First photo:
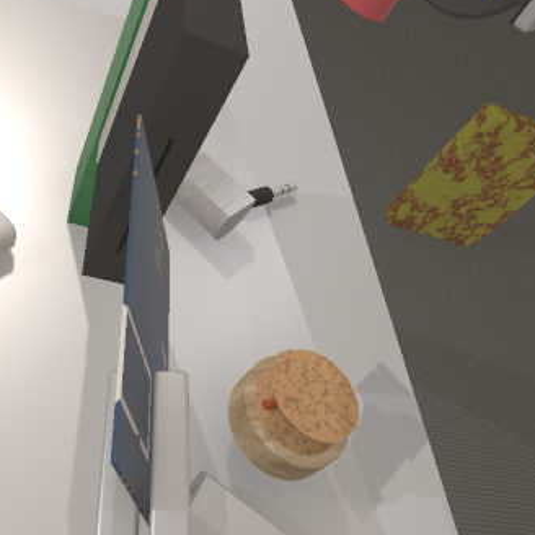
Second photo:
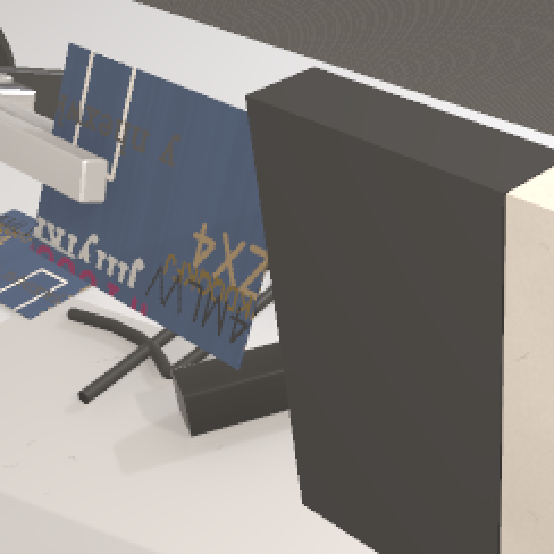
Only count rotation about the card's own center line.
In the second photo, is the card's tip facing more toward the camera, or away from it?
Toward
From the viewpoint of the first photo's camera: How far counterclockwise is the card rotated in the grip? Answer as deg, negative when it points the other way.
7.9
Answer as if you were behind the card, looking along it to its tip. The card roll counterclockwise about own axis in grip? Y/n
Yes
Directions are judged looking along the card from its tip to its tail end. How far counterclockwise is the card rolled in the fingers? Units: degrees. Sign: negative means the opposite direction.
-7.9
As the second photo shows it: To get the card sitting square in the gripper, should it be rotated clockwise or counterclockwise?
Counterclockwise
